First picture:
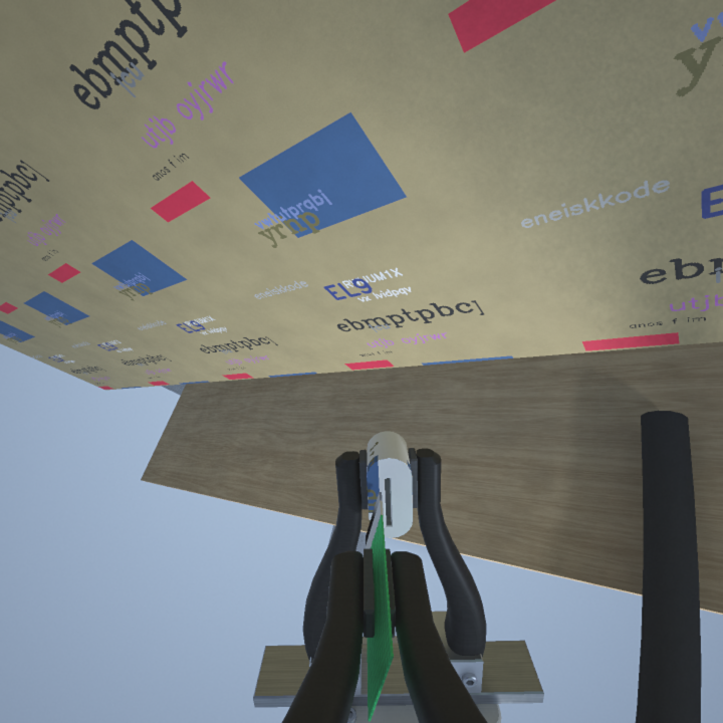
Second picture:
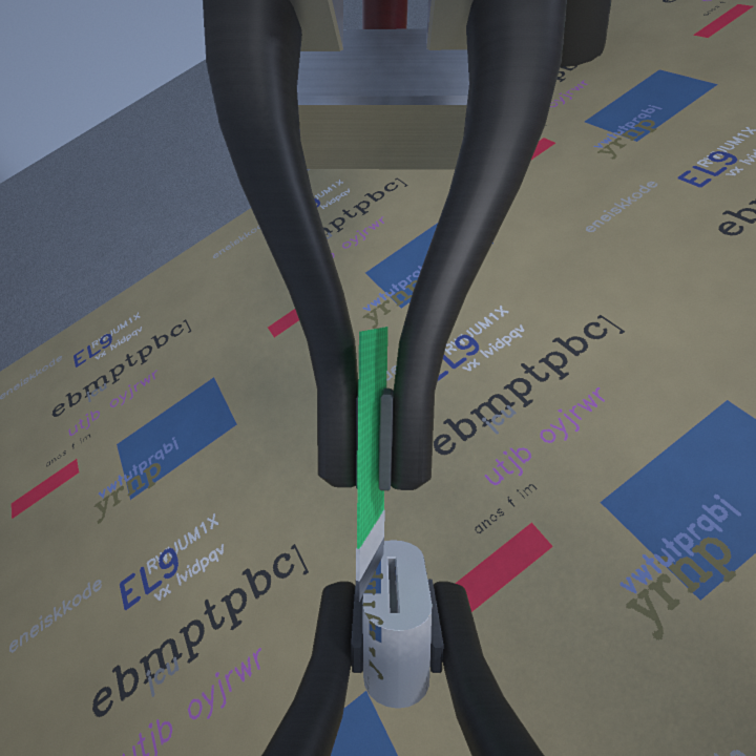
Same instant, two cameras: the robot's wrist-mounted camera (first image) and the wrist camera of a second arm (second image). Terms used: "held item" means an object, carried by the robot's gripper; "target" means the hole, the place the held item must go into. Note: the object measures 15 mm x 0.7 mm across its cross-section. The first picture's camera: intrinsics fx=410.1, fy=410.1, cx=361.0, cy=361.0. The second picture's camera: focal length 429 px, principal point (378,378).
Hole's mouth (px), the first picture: (388,503)
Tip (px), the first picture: (373,514)
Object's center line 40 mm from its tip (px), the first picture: (378,651)
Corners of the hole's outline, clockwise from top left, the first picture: (384,478), (389,478), (391,526), (386,526)
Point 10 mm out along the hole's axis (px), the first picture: (389,527)
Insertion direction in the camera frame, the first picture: [0.02, -0.30, 0.95]
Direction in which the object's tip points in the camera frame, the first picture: [0.00, -0.27, 0.96]
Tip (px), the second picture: (370,575)
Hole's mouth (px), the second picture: (392,582)
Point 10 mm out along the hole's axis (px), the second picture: (393,536)
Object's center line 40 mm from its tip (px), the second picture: (374,368)
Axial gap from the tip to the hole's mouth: 0.0027 m
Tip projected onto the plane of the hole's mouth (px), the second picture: (370,588)
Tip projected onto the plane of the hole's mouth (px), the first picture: (373,508)
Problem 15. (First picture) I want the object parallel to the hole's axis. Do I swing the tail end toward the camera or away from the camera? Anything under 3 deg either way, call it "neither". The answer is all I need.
neither
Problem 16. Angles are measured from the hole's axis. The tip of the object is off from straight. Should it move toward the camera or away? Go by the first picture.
toward
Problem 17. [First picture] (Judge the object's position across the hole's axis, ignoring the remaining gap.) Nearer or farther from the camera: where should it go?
nearer
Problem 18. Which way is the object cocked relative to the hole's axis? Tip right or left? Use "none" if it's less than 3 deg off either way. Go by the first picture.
none
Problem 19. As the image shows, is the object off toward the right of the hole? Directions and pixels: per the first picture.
No
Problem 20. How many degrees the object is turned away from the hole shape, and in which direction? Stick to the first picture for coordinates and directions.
17° clockwise
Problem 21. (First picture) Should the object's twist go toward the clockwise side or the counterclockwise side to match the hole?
counterclockwise
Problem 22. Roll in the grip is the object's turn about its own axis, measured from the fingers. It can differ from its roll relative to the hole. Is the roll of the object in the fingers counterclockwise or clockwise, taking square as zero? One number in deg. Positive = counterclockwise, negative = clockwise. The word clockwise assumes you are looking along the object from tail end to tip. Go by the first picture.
-14
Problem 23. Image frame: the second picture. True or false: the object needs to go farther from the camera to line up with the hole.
True
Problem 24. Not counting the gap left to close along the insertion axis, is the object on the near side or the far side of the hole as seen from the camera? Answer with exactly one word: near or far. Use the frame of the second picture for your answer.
near
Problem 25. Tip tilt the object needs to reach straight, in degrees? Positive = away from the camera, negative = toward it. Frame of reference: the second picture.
+2°
